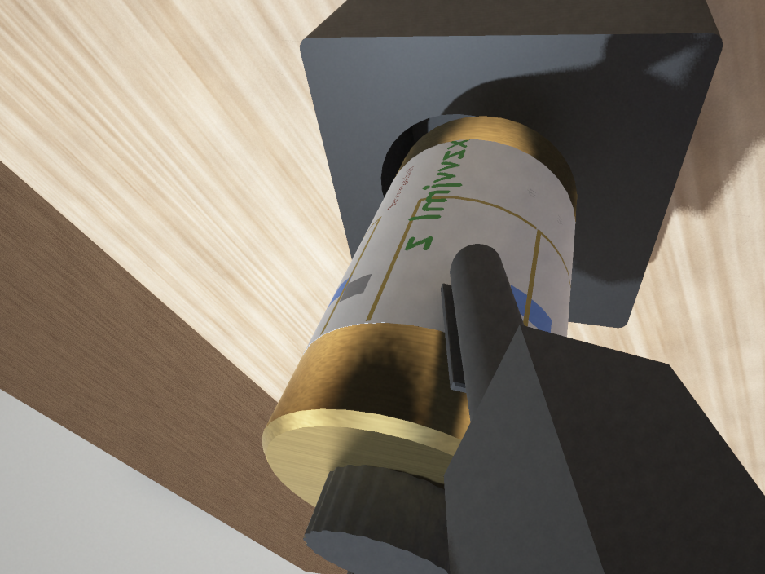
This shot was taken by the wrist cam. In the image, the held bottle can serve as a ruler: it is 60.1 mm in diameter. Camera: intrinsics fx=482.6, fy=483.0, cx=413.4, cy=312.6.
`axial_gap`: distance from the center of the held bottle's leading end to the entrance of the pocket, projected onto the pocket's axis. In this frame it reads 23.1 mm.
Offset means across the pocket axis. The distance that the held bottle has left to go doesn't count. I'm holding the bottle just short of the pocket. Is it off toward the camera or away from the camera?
It's off toward the camera.
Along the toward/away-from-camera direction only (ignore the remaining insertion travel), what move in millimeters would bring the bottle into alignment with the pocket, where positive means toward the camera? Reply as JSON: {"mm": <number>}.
{"mm": -17.8}
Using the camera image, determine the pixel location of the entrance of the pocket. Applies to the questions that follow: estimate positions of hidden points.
x=460, y=195
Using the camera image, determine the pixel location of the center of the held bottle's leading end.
x=484, y=199
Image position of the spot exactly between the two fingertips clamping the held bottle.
x=413, y=412
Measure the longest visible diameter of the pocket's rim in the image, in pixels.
167
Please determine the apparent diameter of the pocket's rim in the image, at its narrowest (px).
141
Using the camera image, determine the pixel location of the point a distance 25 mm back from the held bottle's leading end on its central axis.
x=470, y=246
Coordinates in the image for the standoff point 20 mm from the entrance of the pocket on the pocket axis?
x=449, y=225
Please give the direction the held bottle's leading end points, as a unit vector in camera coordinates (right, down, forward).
[0.26, -0.72, 0.64]
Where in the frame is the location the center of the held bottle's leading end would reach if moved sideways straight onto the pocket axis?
x=447, y=230
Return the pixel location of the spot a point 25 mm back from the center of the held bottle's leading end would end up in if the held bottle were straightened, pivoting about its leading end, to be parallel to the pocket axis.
x=470, y=246
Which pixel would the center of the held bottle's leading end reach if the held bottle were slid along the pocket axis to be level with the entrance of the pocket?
x=494, y=163
